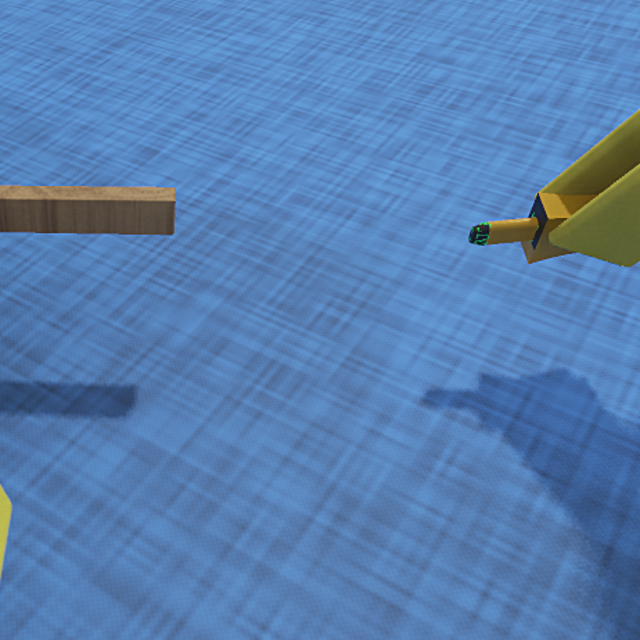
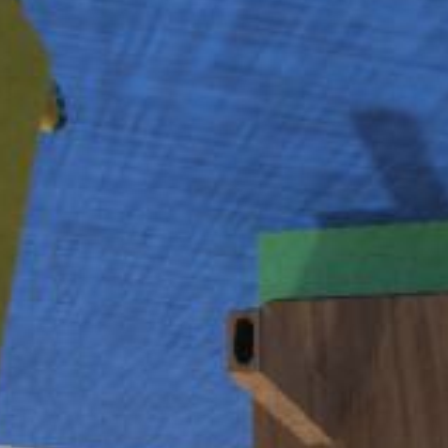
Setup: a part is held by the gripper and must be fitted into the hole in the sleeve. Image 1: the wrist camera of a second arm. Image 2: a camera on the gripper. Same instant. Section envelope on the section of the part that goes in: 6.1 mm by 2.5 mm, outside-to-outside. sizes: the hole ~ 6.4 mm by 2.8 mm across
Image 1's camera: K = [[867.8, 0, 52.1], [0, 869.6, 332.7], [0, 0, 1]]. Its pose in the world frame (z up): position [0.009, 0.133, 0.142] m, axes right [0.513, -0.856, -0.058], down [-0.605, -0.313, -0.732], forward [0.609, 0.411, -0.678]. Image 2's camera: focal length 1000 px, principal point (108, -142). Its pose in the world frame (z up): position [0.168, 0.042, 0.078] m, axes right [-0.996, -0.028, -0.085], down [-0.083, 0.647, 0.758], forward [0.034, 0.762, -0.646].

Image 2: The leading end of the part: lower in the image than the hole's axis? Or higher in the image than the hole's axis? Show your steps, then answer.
Tip at (58, 111), hole at (243, 340)
Gap along the axis ≈ 60.7 mm
Pushed straight in, it lands at (235, 298)
Its miss has a component of 43.3 px up in the image
Scale that way ≈ 7.3 px/mm
Offset = 43.3 / 7.3 = 5.9 mm
Answer: Higher
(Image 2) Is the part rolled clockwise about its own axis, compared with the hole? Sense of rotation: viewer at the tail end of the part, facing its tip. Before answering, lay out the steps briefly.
Across its tip, its midline runs from (51, 113) to (65, 108)
Matched to the hole, that would run from (51, 112) to (65, 110)
So it's rolled about 14° counterclockwise
Answer: No
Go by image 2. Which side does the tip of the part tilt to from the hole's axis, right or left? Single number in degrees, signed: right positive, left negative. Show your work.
Tip at (58, 111)
10 mm back along its center line: (9, 76)
If it were straight, that would be at (14, 65)
The difference has a component of 5.0 px left
At about 9.33 px/mm, that's 5.0 / 9.33 = 0.5 mm
Its tail end leans asin(0.5 / 10) = 3° that way, so its tip points right
Answer: 3
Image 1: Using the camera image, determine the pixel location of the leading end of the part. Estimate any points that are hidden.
(471, 235)
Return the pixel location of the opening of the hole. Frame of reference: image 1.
(174, 211)
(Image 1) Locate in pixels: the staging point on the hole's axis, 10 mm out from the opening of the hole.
(223, 212)
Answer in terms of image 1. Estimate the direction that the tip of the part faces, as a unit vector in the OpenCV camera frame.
[-0.98, 0.08, 0.16]
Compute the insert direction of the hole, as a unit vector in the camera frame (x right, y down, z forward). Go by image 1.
[-0.99, -0.03, 0.12]
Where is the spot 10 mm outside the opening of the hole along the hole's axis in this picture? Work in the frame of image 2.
(221, 318)
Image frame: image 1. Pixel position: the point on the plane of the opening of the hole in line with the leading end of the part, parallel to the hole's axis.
(174, 230)
